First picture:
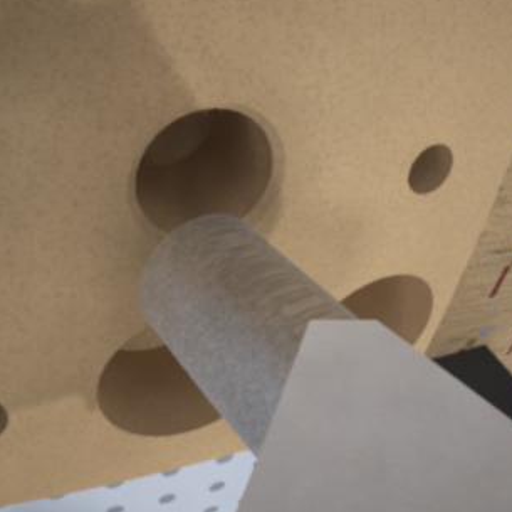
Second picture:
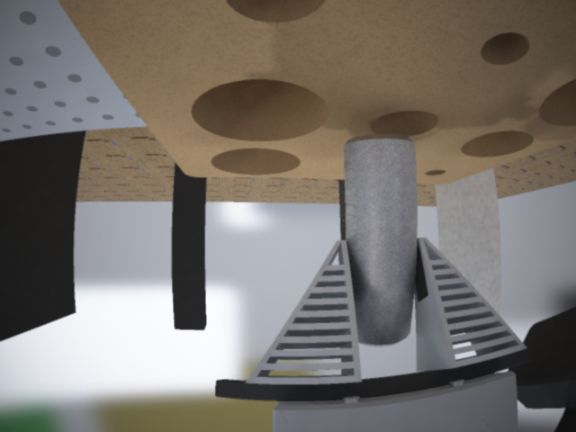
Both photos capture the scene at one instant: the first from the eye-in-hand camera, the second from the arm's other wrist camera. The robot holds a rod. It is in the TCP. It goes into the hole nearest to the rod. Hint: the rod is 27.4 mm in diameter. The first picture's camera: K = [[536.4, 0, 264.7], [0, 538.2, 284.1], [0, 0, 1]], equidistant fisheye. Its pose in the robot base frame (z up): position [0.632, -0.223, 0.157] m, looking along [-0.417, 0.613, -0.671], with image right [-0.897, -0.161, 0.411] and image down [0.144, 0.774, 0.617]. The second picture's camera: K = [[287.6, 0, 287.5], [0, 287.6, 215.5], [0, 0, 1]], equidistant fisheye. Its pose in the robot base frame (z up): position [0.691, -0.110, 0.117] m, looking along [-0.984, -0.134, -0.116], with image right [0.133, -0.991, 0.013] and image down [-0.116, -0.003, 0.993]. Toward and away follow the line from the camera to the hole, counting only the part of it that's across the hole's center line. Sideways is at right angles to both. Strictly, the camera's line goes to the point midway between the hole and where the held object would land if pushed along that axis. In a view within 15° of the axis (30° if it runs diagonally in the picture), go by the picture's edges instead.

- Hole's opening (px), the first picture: (209,181)
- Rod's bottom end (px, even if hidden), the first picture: (195,270)
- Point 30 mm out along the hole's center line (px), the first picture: (273,271)
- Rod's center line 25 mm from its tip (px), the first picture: (268,346)
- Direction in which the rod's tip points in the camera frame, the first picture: [-0.58, -0.54, 0.61]
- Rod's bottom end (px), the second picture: (378,139)
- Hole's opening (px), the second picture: (404,128)
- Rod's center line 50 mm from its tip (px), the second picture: (380,271)
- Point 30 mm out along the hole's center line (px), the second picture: (412,199)
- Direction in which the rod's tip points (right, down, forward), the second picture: [-0.04, -1.00, -0.08]
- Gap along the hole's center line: 8 mm
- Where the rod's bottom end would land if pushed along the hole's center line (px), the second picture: (376,119)
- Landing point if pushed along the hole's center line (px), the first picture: (182,246)

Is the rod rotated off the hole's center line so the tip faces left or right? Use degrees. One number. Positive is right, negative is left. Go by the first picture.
-11

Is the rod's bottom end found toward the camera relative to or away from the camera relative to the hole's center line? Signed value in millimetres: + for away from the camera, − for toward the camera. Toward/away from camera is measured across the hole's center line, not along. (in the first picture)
11

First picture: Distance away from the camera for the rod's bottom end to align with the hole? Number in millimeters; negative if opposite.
-11

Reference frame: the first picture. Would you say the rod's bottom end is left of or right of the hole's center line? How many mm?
Left, 12 mm

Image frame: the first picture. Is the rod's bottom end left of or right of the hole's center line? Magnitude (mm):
Left, 12 mm
